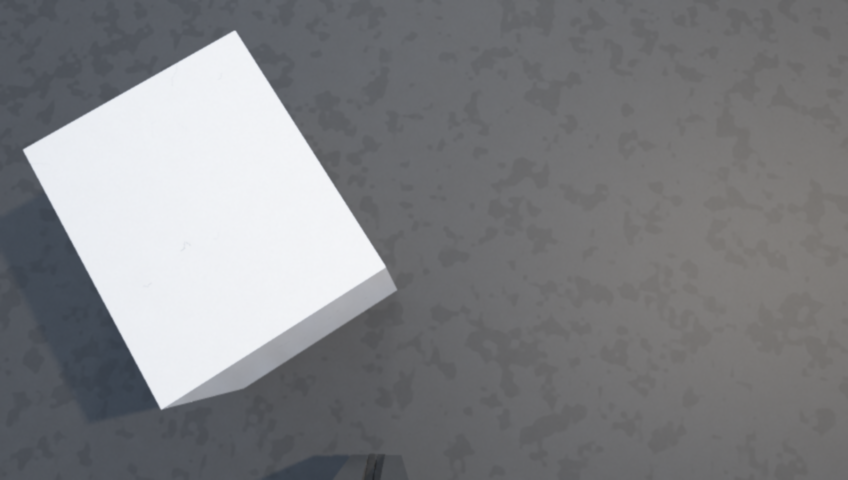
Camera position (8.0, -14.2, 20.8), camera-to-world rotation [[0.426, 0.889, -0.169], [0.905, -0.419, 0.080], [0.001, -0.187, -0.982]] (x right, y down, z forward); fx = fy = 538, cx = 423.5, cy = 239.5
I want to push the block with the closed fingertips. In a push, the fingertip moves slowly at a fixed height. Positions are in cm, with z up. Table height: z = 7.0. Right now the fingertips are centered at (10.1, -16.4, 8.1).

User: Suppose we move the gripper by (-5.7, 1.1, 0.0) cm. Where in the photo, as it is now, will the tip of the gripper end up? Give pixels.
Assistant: (323, 223)

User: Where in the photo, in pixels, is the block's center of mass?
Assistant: (239, 231)

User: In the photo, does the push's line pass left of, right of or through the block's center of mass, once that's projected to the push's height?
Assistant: Right of it

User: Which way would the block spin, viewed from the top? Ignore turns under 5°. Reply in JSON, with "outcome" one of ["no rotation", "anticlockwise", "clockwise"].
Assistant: {"outcome": "anticlockwise"}
